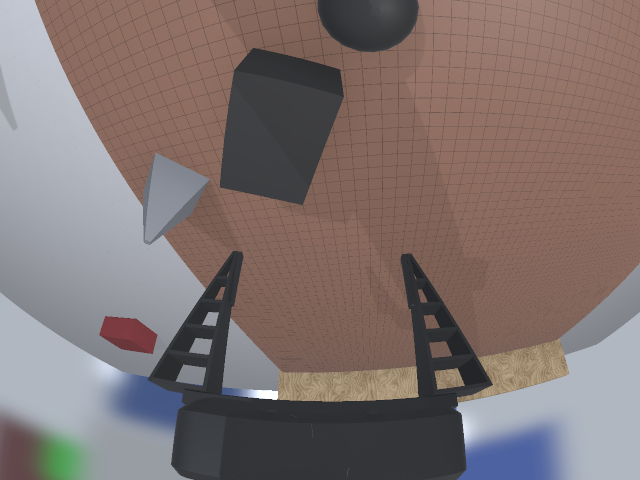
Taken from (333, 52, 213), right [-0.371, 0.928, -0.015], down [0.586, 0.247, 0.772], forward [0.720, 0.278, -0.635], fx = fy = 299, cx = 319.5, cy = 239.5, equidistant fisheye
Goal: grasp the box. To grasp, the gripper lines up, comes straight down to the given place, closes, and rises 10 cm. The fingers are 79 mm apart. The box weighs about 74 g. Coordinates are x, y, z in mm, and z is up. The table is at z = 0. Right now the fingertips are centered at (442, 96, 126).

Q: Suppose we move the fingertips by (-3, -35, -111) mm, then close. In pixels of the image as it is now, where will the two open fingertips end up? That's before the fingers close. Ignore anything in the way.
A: (228, 121) and (334, 118)

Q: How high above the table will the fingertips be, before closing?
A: 15 mm

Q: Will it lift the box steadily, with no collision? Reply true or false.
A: true

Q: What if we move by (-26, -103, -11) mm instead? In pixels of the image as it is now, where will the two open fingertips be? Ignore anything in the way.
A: (67, 154) and (203, 134)

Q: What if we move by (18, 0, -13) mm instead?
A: (241, 252) and (379, 254)

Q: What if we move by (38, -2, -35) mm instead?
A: (239, 241) and (358, 243)

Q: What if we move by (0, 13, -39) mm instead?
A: (275, 206) and (407, 208)

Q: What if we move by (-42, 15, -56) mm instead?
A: (304, 134) and (442, 141)

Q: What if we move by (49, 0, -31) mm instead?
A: (238, 256) and (353, 258)

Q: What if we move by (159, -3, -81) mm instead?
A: (228, 274) and (300, 276)

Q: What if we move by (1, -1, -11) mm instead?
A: (244, 237) and (394, 239)
